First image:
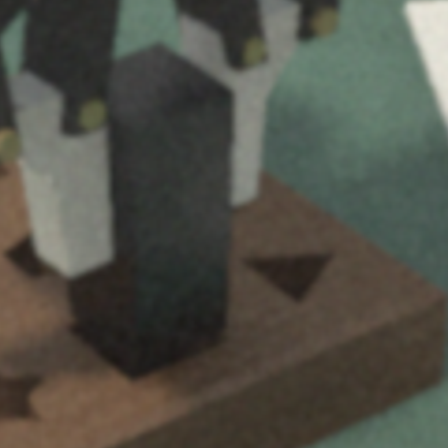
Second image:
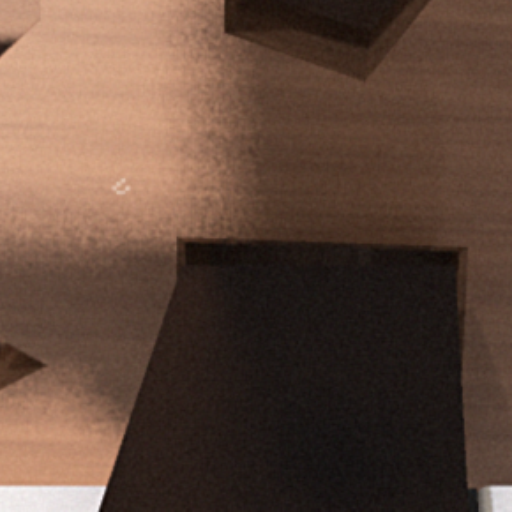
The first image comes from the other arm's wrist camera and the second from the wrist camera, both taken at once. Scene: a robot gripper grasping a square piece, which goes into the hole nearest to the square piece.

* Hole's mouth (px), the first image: (147, 332)
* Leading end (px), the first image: (147, 321)
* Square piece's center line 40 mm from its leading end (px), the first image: (148, 118)
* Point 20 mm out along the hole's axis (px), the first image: (144, 233)
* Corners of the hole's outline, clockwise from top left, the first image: (66, 325), (161, 286), (228, 339), (132, 381)
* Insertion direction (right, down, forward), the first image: [0.03, 0.77, 0.64]
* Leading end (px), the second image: (321, 387)
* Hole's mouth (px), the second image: (319, 374)
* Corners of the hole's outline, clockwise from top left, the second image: (184, 244), (459, 254), (448, 498), (185, 489)
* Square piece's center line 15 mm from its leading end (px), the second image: (307, 505)
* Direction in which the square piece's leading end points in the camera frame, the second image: [0.00, -0.32, 0.95]
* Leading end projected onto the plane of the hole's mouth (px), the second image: (322, 374)
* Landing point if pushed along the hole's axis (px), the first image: (148, 331)
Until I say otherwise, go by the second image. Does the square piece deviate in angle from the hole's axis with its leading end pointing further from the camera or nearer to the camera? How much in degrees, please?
Nearer, 3 degrees
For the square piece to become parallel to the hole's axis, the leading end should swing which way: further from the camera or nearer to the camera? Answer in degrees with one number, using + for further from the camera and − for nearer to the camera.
3
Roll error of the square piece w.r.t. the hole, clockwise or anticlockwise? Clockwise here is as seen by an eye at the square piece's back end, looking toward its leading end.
Anticlockwise
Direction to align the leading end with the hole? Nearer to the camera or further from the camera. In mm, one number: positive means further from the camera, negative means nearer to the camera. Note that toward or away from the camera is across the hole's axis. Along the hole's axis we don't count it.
0
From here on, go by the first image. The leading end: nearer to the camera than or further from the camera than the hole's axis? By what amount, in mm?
0 mm
